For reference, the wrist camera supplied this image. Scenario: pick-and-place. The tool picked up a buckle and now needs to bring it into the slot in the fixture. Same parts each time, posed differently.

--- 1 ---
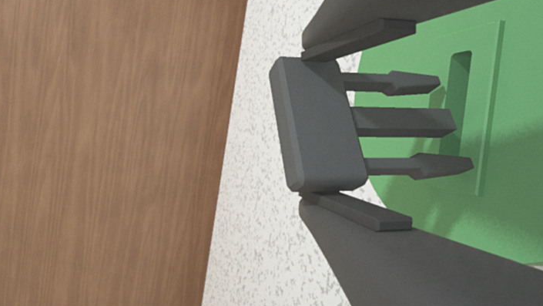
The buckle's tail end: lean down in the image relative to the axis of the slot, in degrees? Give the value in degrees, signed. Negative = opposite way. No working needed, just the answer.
+6.6

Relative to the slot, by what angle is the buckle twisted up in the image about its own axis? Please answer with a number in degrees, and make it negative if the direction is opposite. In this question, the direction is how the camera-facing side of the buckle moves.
+26.4

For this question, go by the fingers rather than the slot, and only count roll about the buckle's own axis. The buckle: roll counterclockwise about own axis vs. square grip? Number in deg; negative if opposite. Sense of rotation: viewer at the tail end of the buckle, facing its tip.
+26.1

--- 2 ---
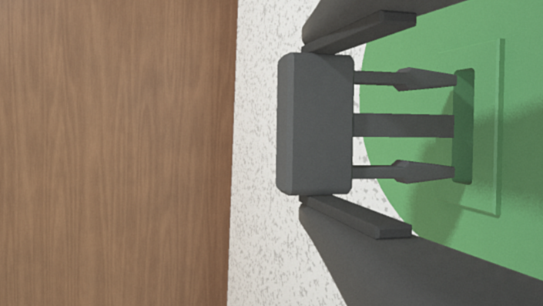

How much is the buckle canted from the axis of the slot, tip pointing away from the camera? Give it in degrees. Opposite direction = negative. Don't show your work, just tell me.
0.0

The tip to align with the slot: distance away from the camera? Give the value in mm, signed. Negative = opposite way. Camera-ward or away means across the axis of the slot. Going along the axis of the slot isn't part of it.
0.0

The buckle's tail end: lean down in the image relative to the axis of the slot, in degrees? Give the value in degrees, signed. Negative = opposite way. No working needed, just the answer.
0.0

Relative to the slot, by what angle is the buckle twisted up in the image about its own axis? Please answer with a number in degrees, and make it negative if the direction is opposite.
0.0

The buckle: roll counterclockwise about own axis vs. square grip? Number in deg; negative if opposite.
0.0

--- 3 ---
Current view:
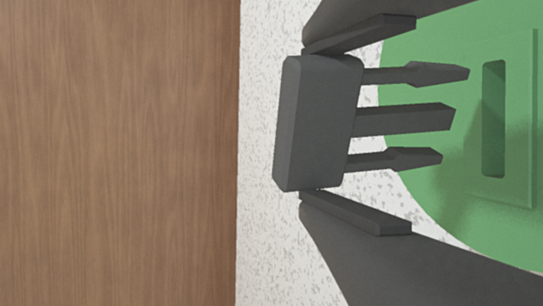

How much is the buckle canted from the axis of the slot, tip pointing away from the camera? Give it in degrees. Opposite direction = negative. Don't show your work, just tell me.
+0.1

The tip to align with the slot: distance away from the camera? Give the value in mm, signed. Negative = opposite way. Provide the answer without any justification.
-2.6

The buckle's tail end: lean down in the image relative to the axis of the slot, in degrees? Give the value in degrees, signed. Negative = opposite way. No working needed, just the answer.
+3.4

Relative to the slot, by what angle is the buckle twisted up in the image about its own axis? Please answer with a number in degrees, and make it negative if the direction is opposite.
-22.9

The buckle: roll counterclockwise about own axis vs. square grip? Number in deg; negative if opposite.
-22.9

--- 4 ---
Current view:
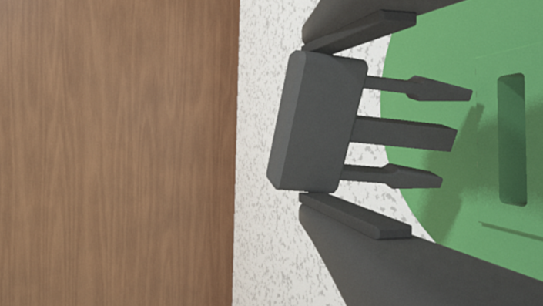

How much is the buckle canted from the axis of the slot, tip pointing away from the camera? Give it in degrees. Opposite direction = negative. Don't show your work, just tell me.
-0.6

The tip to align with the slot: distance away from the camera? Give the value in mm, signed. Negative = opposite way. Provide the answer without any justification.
-10.8

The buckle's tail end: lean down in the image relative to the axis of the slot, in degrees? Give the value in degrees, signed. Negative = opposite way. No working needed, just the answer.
-4.8

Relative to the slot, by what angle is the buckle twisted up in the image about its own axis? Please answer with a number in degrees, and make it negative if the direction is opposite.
-18.2

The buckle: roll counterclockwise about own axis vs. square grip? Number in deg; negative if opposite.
-15.7

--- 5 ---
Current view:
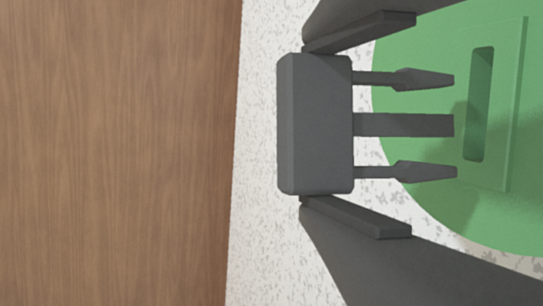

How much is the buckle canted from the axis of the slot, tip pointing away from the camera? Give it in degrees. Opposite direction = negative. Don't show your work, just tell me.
0.0

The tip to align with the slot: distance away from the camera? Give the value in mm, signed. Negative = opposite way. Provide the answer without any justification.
-0.2

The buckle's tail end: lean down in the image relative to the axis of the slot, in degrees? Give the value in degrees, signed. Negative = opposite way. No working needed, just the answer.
0.0

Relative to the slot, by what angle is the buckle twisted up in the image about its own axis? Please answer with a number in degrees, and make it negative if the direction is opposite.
+8.1

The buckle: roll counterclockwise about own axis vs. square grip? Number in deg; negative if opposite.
+3.6

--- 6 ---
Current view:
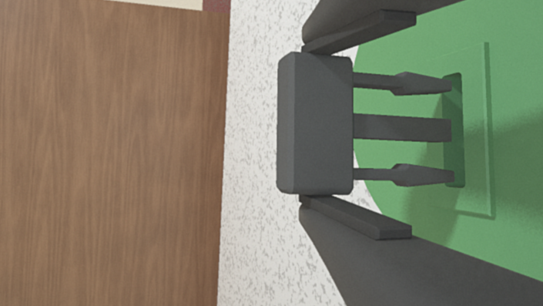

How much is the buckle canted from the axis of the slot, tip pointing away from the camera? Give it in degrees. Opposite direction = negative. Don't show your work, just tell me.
0.0

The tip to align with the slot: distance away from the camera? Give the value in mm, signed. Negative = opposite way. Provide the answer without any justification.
+0.1

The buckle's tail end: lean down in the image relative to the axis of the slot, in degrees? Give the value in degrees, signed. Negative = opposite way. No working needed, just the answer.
-0.1

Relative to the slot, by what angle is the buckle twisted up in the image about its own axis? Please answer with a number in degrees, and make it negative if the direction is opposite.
0.0

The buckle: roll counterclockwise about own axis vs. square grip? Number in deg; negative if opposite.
+5.5

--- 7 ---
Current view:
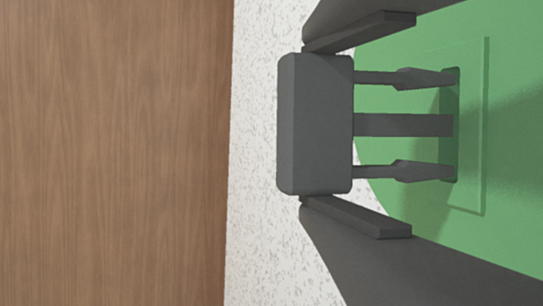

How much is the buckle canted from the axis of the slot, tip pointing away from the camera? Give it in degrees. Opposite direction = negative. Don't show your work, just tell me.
+0.3

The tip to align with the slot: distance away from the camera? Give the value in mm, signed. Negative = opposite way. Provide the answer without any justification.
+0.2

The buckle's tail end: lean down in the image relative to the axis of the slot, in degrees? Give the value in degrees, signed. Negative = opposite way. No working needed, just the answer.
+0.2

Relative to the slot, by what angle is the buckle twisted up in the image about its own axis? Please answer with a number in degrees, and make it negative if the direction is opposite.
0.0

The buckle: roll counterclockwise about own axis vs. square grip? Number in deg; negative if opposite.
0.0

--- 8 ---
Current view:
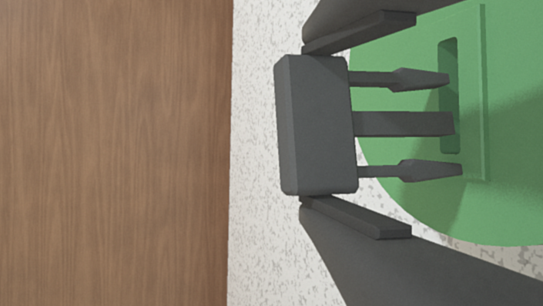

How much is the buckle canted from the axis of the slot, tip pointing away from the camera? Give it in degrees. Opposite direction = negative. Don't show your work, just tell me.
+0.1

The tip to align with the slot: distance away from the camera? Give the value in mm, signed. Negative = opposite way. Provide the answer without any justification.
+0.5

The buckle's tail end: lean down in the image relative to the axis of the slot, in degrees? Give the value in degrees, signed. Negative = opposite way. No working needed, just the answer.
+0.8

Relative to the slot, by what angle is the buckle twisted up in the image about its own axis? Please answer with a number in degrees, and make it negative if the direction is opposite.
+6.9

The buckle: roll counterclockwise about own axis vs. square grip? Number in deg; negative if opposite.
+10.2
